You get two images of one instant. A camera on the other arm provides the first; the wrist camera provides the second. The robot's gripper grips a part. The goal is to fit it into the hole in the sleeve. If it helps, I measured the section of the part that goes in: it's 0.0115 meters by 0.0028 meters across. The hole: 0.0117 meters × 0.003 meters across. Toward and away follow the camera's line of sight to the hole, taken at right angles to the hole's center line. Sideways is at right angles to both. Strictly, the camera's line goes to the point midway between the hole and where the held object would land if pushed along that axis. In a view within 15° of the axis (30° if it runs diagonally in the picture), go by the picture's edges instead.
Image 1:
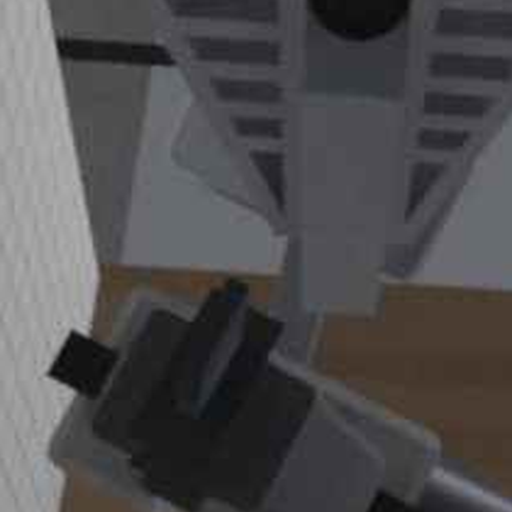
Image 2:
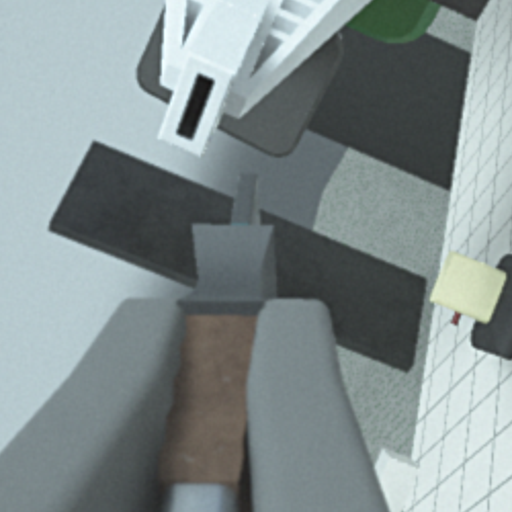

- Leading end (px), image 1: (216,321)
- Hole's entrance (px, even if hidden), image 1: (342,242)
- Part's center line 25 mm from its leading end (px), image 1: (205,392)
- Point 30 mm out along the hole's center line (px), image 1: (336,342)
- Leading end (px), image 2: (250,203)
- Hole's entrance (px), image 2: (195,107)
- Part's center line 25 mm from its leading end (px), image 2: (234,318)
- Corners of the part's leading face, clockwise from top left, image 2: (239,173), (256,173), (260,231), (243,231)
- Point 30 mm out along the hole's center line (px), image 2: (137,220)
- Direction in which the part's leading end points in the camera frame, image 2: [0.02, -0.65, 0.76]
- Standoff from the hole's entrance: 8 mm
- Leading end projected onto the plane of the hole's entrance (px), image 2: (259,175)
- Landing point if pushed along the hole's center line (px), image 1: (211,294)
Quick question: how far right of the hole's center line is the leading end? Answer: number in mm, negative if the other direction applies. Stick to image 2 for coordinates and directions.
13
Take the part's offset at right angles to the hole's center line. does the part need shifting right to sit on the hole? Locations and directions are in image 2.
no
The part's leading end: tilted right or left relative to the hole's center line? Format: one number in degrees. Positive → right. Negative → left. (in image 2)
-7
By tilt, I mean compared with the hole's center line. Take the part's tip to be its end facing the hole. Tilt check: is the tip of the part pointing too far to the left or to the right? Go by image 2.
left
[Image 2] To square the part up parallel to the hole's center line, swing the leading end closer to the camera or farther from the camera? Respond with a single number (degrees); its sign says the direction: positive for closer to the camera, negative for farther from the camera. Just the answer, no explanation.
0
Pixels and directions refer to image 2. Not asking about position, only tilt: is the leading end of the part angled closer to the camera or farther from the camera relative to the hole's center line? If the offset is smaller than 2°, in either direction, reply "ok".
ok
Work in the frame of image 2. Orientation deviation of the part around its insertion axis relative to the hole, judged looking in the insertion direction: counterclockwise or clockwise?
counterclockwise
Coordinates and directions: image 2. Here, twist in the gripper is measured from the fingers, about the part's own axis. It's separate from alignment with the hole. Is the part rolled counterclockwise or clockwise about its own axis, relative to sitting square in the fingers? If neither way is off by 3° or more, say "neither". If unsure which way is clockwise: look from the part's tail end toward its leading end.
neither
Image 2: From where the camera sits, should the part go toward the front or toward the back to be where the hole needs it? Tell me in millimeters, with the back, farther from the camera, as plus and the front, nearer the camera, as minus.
-7 mm
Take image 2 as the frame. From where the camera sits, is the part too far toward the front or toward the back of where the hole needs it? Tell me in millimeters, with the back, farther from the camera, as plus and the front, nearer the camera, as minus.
+7 mm
